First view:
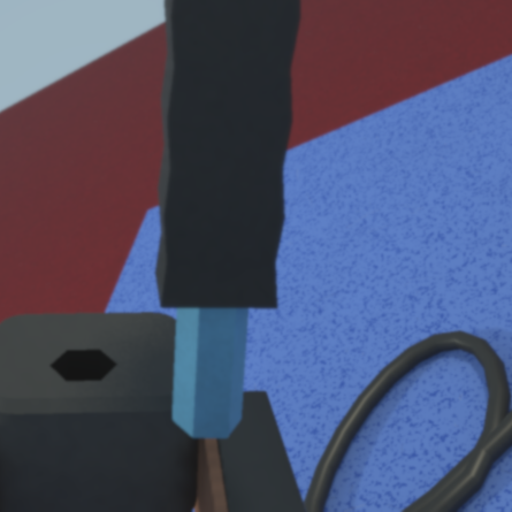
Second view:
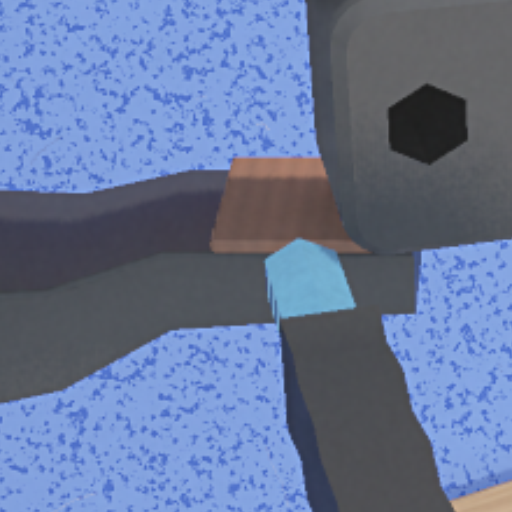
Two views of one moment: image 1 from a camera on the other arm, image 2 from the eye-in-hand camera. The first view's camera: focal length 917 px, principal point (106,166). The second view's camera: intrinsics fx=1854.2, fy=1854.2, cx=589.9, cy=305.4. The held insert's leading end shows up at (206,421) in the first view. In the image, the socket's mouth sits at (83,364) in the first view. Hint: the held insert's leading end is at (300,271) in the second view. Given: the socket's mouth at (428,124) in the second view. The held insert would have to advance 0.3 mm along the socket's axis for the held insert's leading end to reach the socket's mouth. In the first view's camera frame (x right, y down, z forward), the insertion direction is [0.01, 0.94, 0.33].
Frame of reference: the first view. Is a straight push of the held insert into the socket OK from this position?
Not yet. Shift the held insert 15 mm to the left and 12 mm further from the camera. Then guide it straight in.
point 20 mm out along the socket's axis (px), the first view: (81,218)
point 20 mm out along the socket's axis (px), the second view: (475,230)
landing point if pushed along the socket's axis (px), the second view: (300,269)
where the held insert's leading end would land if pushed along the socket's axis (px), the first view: (206,423)
